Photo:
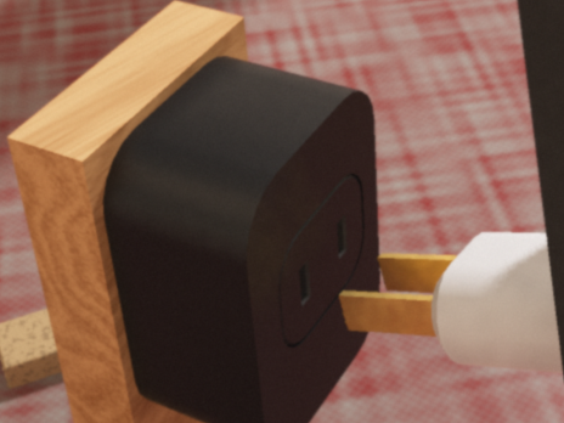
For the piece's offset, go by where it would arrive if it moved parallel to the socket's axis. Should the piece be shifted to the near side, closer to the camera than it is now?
Yes
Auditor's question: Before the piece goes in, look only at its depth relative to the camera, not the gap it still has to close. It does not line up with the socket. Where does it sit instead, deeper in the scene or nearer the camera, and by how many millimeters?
Deeper in the scene, 3 mm
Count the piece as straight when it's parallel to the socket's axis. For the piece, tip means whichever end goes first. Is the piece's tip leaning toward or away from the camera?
It's leaning away from the camera.
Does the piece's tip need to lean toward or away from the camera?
It needs to lean toward the camera.
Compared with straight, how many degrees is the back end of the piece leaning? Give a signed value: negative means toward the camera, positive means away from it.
-13.2°
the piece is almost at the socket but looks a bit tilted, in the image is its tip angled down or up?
its tip is angled down.
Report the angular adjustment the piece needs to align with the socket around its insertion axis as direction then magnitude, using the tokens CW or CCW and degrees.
CCW 8.6
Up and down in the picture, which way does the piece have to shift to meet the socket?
Up
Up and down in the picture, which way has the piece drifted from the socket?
Down
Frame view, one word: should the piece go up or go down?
up
